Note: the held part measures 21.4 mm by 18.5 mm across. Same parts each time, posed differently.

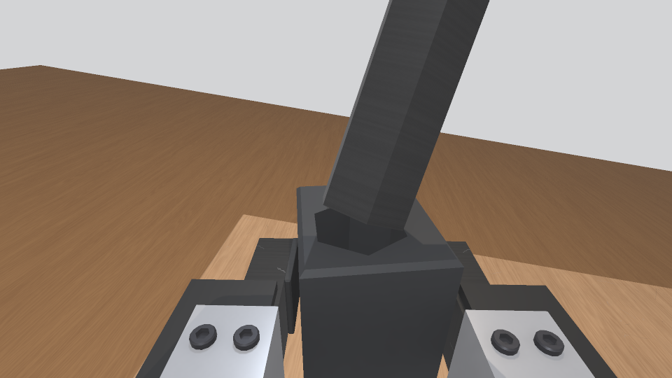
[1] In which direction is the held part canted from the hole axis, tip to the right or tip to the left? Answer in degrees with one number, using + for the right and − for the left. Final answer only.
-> -16

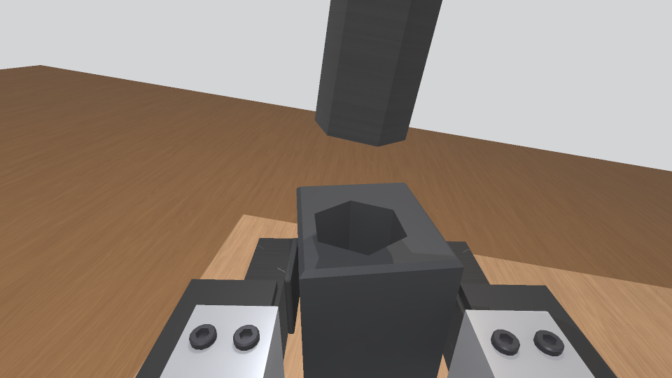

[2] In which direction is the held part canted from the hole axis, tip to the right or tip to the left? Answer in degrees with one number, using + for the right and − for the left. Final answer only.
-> -8

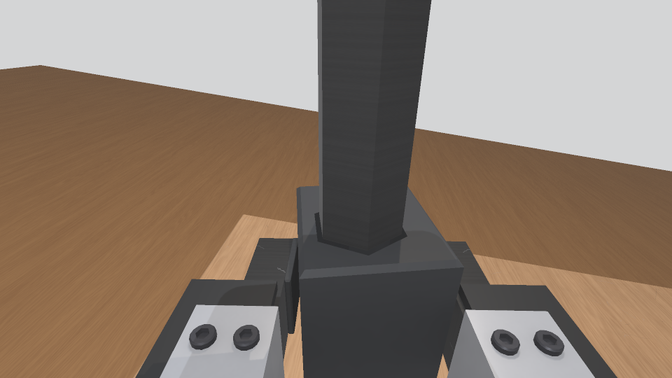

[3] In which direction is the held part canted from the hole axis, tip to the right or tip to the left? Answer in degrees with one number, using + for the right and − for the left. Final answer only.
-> 0

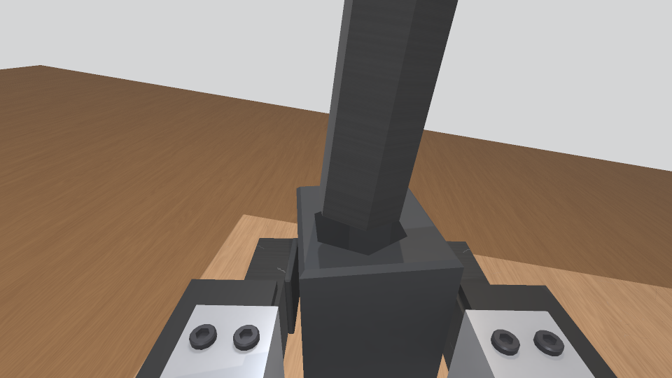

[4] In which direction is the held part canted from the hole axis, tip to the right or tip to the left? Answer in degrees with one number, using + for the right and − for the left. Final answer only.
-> -7
